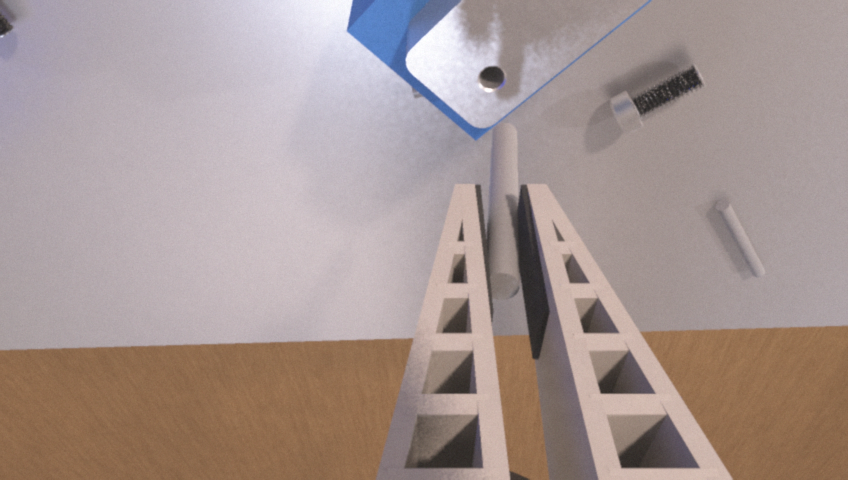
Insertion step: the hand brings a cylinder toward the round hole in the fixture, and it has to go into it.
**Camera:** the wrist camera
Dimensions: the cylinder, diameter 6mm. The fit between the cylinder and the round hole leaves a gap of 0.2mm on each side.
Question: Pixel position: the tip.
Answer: [504, 134]
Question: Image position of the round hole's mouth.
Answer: [491, 78]
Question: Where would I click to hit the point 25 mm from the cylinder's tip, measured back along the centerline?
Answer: [503, 189]
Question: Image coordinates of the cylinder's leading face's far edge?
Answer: [506, 145]
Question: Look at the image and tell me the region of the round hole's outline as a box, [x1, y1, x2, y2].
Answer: [479, 67, 504, 89]
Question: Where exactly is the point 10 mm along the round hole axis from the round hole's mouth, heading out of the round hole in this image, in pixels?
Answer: [495, 100]
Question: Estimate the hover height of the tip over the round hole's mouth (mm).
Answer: 12.8
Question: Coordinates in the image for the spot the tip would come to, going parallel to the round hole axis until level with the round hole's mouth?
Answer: [499, 104]
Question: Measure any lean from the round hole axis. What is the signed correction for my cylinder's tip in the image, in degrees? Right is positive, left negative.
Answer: -5°
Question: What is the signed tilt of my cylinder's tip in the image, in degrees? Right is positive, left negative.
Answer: 5°
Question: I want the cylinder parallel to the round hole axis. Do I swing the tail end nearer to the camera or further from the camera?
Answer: further
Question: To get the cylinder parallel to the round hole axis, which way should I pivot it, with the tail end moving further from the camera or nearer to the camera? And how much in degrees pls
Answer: 9° further
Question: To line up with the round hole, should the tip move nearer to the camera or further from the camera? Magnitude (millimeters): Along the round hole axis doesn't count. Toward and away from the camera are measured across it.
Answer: 7.8 mm nearer
